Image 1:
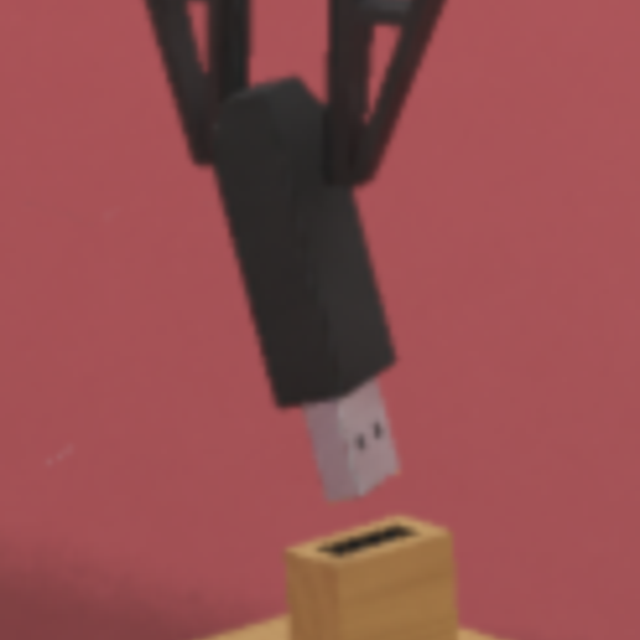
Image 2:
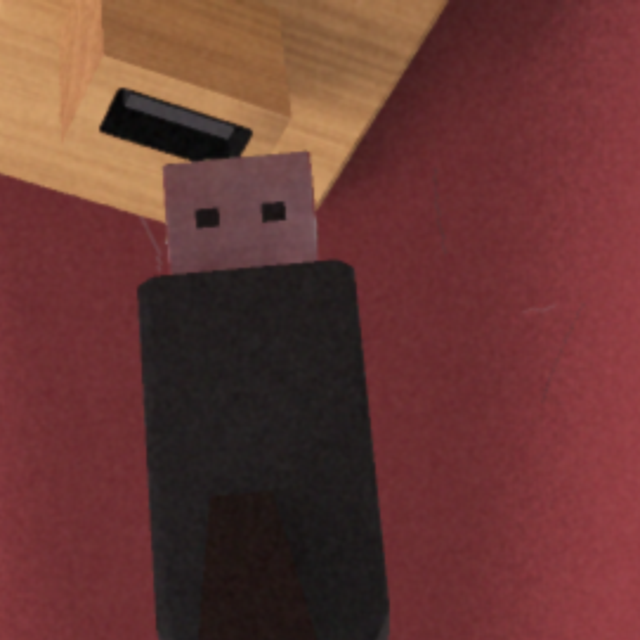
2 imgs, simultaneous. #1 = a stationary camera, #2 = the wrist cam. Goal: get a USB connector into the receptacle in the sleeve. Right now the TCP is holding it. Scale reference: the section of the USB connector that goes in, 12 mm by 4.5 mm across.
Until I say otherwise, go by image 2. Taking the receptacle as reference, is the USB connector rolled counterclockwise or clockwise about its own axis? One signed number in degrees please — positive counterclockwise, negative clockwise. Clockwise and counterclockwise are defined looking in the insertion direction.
29
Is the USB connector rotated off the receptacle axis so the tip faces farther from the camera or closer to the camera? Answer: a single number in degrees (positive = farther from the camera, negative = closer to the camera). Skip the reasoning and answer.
-12
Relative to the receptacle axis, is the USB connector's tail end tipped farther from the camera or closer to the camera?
farther
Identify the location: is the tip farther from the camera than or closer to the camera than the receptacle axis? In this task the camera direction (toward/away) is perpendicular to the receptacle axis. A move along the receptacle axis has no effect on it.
closer
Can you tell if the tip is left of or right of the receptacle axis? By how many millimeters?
right, 4.7 mm
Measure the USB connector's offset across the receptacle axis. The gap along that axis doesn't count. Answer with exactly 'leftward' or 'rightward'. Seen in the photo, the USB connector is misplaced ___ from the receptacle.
rightward
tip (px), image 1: (363, 486)
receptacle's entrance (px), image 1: (368, 540)
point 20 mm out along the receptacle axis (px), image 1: (358, 374)
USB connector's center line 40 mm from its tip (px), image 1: (276, 150)
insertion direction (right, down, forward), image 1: [0.09, 0.93, 0.36]
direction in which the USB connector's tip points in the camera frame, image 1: [0.27, 0.93, 0.24]
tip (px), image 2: (237, 172)
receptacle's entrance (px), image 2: (176, 131)
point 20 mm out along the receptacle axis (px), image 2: (189, 299)
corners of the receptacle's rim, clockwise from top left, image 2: (119, 85), (255, 130), (230, 173), (96, 131)
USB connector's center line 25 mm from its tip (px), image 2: (258, 443)
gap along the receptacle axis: 8.0 mm
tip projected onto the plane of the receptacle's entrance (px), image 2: (230, 107)
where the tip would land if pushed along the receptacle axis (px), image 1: (367, 553)
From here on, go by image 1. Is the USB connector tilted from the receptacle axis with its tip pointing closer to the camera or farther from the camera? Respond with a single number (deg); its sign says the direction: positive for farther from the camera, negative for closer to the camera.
-6
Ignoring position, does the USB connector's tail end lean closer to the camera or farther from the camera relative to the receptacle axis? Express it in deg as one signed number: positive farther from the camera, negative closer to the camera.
6
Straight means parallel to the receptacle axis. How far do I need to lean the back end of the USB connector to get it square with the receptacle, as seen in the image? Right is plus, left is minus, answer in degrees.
11°
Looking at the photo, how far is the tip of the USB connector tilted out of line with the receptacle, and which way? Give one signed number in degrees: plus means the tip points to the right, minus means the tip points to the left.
11°
